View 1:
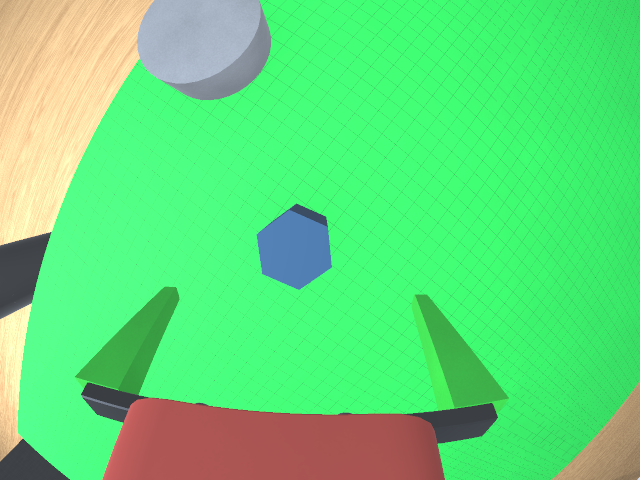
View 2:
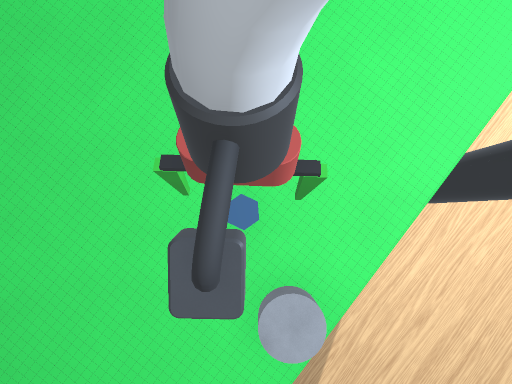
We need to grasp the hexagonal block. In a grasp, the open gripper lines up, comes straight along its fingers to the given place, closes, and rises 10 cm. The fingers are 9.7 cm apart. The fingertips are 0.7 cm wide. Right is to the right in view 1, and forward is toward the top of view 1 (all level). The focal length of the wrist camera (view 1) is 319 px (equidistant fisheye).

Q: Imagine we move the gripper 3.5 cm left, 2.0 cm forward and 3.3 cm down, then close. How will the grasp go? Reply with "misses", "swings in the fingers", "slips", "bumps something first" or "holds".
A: bumps something first

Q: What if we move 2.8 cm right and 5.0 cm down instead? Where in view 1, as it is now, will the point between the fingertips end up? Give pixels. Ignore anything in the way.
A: (351, 265)

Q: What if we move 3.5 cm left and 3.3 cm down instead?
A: (228, 273)

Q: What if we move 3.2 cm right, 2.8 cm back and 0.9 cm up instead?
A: (373, 369)

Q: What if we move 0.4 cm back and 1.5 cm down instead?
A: (295, 296)
